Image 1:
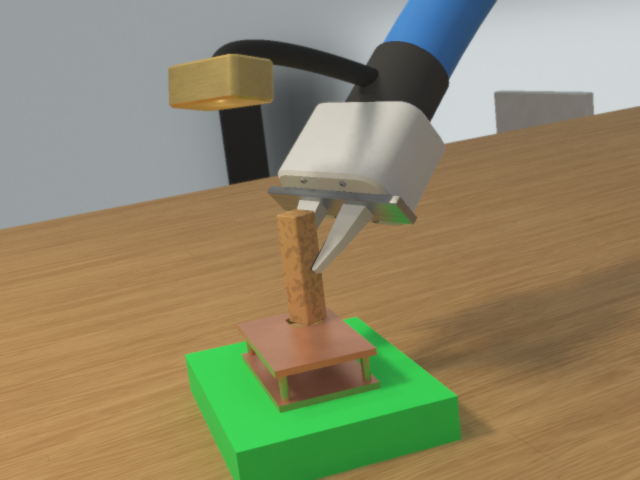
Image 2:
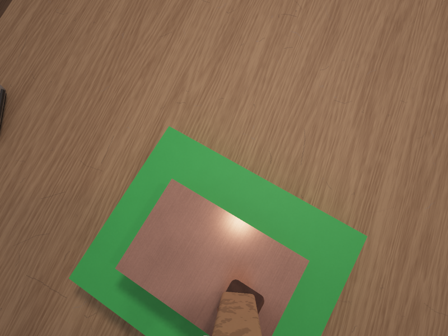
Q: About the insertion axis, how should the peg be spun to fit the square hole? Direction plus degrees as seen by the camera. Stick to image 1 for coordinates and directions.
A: CW 27.0°

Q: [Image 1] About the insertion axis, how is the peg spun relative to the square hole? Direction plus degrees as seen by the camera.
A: CCW 27.0°

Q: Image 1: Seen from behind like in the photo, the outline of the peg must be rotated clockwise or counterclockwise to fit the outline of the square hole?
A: clockwise

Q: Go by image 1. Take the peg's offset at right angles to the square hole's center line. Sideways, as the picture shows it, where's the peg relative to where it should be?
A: Too far right

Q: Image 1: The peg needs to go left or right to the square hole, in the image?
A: Left

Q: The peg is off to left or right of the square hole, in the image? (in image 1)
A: Right

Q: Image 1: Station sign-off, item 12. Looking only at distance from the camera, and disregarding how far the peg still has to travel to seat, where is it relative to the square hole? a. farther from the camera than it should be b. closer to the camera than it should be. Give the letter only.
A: a

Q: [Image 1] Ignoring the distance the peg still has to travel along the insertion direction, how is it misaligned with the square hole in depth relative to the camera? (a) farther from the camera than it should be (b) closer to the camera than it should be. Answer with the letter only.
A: a

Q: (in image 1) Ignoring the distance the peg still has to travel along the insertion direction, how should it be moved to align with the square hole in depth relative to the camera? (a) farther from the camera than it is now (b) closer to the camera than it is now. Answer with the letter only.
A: b
